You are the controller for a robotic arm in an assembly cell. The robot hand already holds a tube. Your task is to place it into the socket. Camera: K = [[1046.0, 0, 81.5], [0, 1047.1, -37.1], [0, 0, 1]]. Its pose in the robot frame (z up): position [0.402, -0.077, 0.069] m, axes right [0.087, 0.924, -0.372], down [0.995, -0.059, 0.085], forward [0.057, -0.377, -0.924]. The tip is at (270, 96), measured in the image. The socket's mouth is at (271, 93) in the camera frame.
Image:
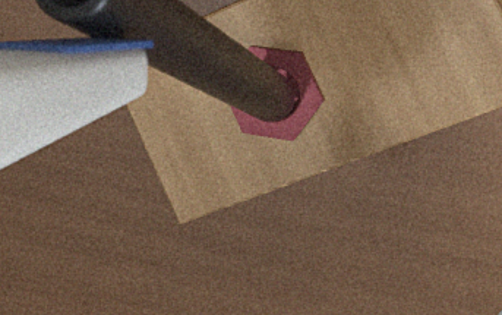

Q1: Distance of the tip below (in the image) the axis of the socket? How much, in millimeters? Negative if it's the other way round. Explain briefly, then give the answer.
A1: Tip at (270, 96), socket at (271, 93)
Gap along the axis ≈ 4.6 mm
Pushed straight in, it lands at (274, 92)
Its miss has a component of 1.2 px up in the image
Scale that way ≈ 4.08 px/mm
Offset = 1.2 / 4.08 = 0.3 mm
Answer: -0.3
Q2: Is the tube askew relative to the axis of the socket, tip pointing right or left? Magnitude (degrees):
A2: right, 2°
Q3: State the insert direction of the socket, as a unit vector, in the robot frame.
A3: [0.00, 0.00, -1.00]
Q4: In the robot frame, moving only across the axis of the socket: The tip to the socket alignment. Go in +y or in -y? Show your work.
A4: Move right ≈ -0.6 mm, along [0.09, 1.00, 0.00]
Move down in the image ≈ 0.3 mm, along [1.00, -0.09, 0.00]
y: -0.6 × 1.0 + 0.3 × -0.09 = -0.6 mm
Answer: -y
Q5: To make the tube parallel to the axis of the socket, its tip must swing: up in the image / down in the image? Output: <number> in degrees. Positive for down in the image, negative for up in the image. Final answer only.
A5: -19
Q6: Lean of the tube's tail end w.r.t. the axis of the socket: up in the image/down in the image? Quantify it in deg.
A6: up, 19°
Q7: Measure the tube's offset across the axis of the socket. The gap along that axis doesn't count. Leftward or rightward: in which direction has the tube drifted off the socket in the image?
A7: Rightward
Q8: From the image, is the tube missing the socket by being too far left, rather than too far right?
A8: No
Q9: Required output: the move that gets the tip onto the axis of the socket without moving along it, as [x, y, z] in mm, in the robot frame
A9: [0.2, -0.7, 0.0]
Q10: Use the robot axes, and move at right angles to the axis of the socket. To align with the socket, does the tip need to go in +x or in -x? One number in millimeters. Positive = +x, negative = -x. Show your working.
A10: Move right ≈ -0.6 mm, along [0.09, 1.00, 0.00]
Move down in the image ≈ 0.3 mm, along [1.00, -0.09, 0.00]
x: -0.6 × 0.09 + 0.3 × 1.0 = 0.2 mm
Answer: 0.2
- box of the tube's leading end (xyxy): [245, 71, 295, 122]
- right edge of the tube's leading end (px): (295, 98)
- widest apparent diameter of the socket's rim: 56 px
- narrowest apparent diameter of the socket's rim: 52 px
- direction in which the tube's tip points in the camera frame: [0.38, 0.24, 0.89]
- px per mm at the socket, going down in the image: 4.1
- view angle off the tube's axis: 14°
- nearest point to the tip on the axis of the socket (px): (267, 97)
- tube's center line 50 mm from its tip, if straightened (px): (216, 149)
